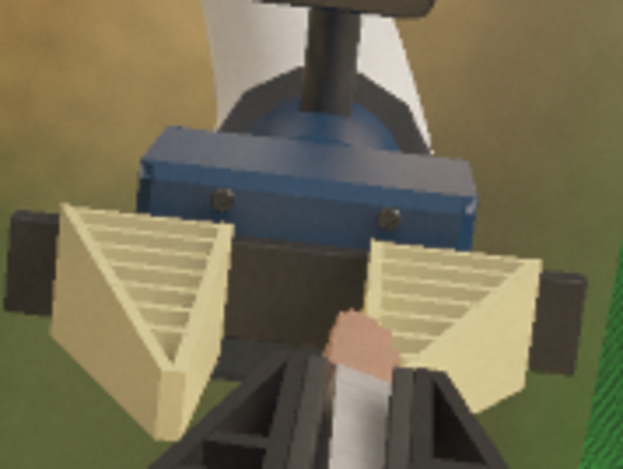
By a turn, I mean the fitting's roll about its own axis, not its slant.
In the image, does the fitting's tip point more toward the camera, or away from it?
Away
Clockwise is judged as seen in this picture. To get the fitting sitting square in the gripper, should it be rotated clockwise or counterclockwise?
Counterclockwise
